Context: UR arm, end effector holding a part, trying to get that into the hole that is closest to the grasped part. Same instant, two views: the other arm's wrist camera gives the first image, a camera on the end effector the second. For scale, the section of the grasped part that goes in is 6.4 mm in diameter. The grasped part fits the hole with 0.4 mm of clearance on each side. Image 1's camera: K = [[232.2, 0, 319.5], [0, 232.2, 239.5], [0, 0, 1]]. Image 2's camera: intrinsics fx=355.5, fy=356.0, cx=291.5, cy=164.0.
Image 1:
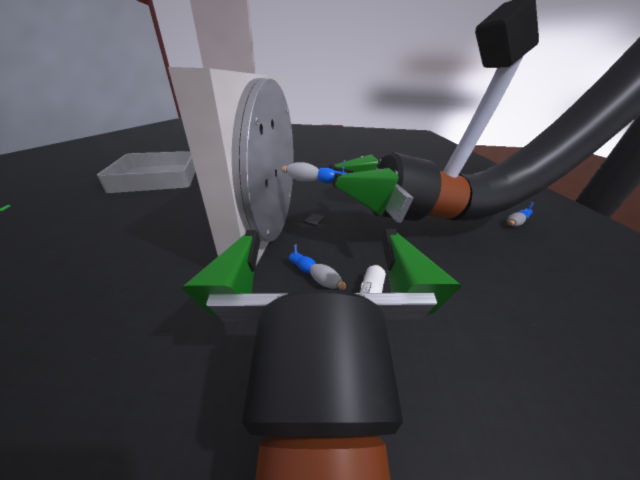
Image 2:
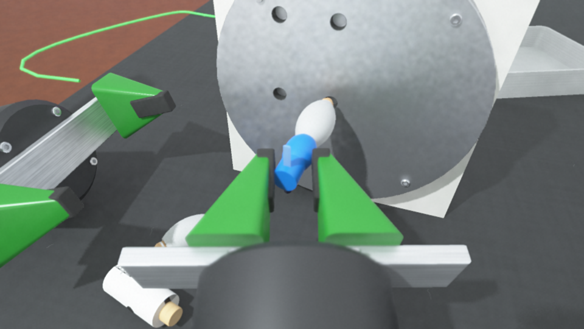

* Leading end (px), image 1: (282, 168)
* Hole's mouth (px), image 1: (275, 173)
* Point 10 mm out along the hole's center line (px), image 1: (286, 173)
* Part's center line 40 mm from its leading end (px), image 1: (324, 175)
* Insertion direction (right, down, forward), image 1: [-0.99, -0.10, 0.08]
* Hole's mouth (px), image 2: (330, 102)
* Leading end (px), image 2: (328, 101)
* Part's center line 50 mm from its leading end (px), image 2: (292, 165)
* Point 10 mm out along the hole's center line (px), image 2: (325, 112)
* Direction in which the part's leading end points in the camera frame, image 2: [0.36, -0.64, 0.68]
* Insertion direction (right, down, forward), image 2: [0.30, -0.61, 0.73]
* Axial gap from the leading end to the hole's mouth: 6.4 mm
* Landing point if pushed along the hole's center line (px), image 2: (331, 95)
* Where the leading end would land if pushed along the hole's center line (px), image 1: (275, 168)
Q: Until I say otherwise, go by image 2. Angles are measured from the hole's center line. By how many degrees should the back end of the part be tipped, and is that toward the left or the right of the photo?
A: 2°, toward the right.
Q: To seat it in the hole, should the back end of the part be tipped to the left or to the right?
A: right
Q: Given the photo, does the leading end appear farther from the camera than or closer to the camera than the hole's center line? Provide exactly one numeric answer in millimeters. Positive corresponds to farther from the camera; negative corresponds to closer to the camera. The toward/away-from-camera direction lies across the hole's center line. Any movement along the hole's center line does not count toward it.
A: -4.2
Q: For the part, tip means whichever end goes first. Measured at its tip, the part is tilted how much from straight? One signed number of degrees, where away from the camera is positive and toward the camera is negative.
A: -4°
